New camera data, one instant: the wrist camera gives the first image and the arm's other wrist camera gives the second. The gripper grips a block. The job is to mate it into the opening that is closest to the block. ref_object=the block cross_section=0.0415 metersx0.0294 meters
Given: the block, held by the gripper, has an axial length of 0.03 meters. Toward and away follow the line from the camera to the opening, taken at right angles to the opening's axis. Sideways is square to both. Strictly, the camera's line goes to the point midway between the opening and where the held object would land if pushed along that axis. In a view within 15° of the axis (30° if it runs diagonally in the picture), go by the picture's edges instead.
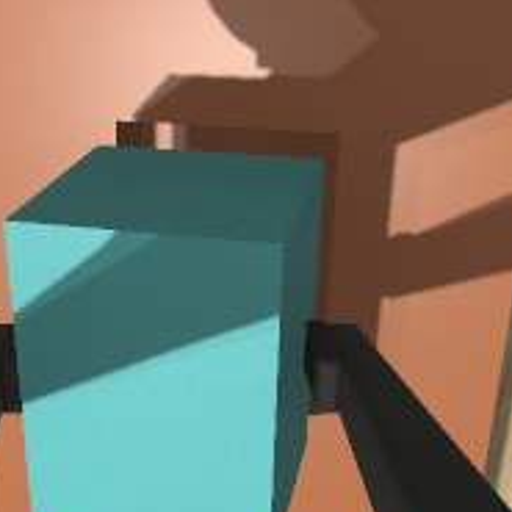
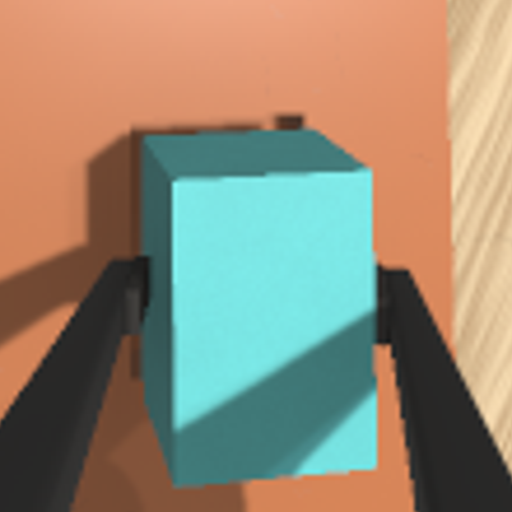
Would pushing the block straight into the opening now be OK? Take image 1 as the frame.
Yes. It's lined up and straight, so push it straight in.
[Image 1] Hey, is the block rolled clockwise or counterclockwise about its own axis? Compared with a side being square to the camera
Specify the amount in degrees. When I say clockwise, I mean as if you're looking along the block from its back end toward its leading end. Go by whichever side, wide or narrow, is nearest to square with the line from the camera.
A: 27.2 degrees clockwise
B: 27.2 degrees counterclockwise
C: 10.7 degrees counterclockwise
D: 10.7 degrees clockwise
B
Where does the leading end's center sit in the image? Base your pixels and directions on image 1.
(207, 301)
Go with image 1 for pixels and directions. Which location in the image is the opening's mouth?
(222, 275)
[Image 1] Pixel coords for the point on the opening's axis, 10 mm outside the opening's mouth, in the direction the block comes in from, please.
(206, 302)
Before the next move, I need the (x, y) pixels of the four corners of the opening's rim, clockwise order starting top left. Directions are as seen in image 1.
(115, 120), (339, 133), (320, 416), (125, 391)
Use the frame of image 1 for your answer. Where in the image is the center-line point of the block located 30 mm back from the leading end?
(143, 409)
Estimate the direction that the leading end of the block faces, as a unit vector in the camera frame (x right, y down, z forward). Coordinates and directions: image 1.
[0.27, -0.45, 0.85]
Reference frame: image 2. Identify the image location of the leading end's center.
(230, 260)
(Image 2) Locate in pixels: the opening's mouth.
(219, 243)
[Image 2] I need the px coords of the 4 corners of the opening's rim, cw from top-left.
(130, 120), (303, 113), (307, 365), (130, 379)
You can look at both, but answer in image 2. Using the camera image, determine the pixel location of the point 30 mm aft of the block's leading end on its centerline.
(275, 325)
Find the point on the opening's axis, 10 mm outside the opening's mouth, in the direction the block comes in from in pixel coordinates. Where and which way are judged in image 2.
(231, 261)
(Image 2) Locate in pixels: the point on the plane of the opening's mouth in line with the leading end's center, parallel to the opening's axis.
(219, 243)
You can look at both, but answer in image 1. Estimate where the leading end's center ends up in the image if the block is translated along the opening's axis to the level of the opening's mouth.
(222, 275)
